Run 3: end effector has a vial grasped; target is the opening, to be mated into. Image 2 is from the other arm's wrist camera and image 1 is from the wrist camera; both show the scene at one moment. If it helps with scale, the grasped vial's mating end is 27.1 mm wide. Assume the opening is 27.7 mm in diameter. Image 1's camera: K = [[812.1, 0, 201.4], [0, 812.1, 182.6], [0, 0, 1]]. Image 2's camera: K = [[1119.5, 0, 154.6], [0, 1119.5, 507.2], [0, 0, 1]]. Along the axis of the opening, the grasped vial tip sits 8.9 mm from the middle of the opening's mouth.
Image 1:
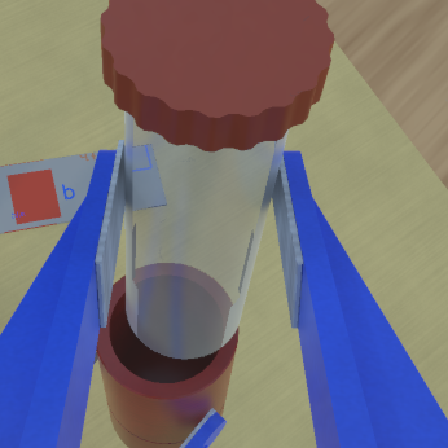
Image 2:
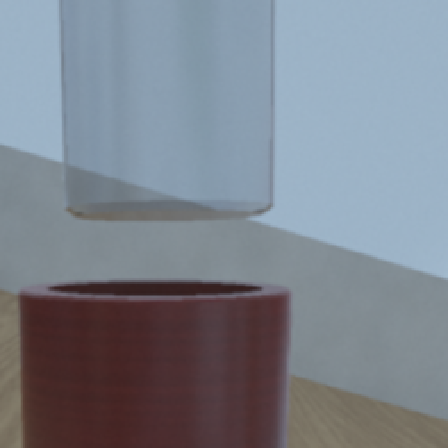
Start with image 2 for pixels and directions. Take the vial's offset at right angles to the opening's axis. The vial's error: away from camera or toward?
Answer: Away from the camera.
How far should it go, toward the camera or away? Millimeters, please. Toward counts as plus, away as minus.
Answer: +4 mm
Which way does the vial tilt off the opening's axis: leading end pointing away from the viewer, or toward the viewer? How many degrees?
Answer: 4 degrees toward
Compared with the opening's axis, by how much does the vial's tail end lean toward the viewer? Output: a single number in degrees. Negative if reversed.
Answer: -4
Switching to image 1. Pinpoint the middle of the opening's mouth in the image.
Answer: (166, 327)
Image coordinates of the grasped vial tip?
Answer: (183, 306)
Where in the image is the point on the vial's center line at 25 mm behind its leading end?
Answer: (190, 252)
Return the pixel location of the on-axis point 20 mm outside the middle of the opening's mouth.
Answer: (166, 293)
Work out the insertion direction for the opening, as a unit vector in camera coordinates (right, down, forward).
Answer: [-0.04, 0.52, 0.85]
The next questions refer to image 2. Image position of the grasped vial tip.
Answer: (169, 215)
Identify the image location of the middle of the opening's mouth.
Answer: (155, 287)
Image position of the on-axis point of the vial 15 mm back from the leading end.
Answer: (167, 94)
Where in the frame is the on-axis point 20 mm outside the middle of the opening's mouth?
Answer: (155, 123)
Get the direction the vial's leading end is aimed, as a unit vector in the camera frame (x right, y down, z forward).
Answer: [0.01, 0.98, 0.19]
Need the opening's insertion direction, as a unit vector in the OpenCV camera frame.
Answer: [0.00, 0.97, 0.26]
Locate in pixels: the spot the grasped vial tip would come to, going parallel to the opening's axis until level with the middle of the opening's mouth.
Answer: (169, 285)
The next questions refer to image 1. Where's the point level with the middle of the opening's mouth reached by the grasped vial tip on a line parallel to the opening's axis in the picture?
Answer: (183, 320)
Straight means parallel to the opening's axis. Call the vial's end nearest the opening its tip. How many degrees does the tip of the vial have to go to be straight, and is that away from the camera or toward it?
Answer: 4°, away from the camera
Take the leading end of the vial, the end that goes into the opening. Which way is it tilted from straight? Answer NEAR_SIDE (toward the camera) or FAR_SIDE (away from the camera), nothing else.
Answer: NEAR_SIDE
